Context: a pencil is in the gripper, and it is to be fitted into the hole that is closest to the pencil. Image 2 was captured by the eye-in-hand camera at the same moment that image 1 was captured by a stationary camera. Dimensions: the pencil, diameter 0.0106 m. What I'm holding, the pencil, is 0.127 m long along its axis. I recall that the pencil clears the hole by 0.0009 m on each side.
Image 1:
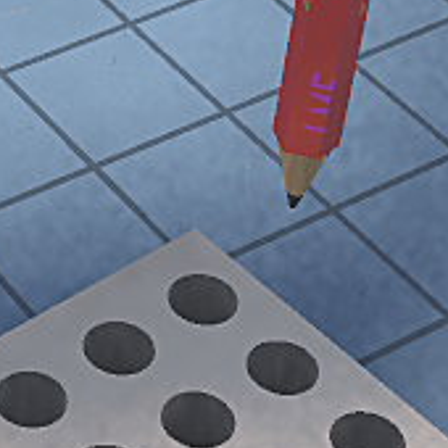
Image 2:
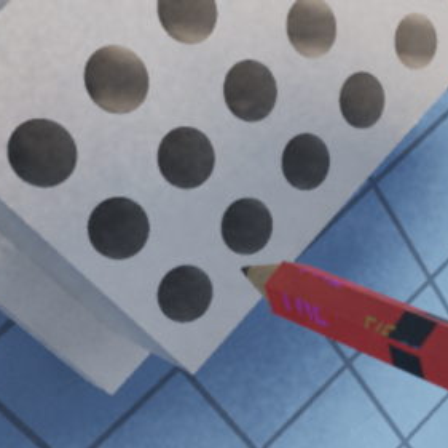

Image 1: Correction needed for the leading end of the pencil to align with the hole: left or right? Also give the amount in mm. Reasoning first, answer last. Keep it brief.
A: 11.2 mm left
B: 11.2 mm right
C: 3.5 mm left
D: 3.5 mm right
Leading end at (292, 206), hole at (282, 367)
Gap along the axis ≈ 37.8 mm
Pushed straight in, it lands at (261, 367)
Its miss has a component of 20.8 px left
Scale that way ≈ 5.98 px/mm
Offset = 20.8 / 5.98 = 3.5 mm
=> D
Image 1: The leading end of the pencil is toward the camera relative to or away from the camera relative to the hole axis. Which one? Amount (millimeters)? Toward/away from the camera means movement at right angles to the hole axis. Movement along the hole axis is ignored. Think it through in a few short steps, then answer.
Image 1: leading end at (292, 206), hole at (282, 367)
Image 2: leading end at (243, 269), hole at (119, 228)
Let g be the gap along the axis, d the offset away from image 1's camera, and s the offset to the right in image 1
s ≈ -3.5 mm
In image 1 it looks 25.2 mm out along the axis: 0.69 g + 0.72 d = 25.2
In image 2 it looks -2.1 mm across the axis (down is positive): 0.96 d + 0.27 s = -2.1
Solving: g = 37.8 mm, d = -1.2 mm
=> 1.2 mm toward
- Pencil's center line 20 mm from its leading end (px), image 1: (311, 111)
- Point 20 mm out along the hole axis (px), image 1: (299, 284)
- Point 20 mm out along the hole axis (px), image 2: (172, 251)
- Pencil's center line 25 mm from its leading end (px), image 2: (326, 303)
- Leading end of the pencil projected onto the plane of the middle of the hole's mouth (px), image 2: (137, 224)
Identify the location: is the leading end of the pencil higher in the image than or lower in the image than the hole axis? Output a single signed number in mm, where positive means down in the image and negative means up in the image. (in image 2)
-2.0
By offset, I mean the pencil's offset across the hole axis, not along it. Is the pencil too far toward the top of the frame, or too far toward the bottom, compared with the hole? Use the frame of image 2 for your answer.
Too far toward the top
